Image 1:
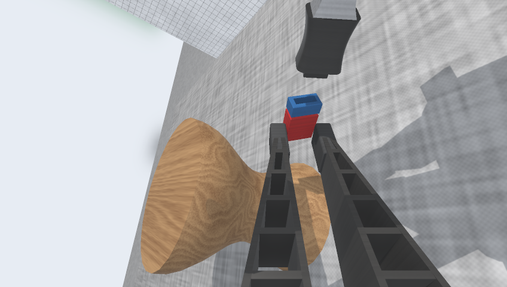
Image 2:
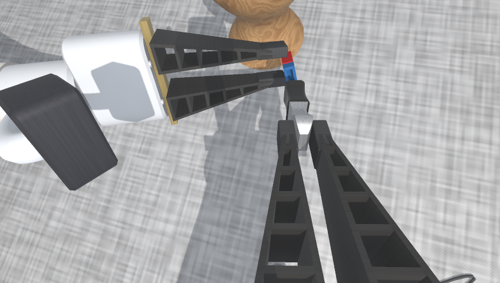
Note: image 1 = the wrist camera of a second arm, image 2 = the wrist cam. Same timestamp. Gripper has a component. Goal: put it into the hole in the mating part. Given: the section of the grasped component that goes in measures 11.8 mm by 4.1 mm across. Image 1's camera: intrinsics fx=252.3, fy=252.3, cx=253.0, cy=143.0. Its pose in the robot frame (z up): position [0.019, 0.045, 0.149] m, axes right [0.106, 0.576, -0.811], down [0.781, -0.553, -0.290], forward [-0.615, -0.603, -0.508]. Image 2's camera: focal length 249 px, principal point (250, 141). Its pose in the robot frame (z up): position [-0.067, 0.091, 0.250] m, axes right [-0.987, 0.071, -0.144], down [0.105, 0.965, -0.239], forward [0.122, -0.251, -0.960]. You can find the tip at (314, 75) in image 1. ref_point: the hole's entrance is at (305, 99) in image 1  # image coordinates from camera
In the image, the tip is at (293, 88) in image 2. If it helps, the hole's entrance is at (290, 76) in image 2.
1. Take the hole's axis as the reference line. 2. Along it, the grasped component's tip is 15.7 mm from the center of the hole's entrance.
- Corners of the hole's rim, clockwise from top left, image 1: (293, 98), (314, 95), (317, 101), (296, 104)
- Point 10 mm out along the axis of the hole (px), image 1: (309, 85)
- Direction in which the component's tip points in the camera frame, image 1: [-0.04, 0.61, 0.79]
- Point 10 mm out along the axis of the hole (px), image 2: (291, 82)
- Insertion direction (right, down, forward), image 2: [0.02, -0.68, 0.74]
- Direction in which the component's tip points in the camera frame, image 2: [0.03, -0.68, 0.73]
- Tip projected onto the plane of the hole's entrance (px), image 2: (291, 78)
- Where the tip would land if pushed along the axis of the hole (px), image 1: (308, 99)

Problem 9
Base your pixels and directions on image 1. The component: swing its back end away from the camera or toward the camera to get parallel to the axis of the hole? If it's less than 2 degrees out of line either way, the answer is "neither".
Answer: neither

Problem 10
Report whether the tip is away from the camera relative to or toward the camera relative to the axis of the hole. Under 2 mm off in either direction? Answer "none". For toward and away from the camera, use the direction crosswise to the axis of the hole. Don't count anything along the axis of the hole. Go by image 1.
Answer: none

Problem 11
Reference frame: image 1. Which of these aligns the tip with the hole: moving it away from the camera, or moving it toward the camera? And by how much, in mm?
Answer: Toward, 0.8 mm

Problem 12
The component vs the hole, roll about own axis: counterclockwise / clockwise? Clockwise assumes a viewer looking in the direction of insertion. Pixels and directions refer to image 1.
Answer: Clockwise
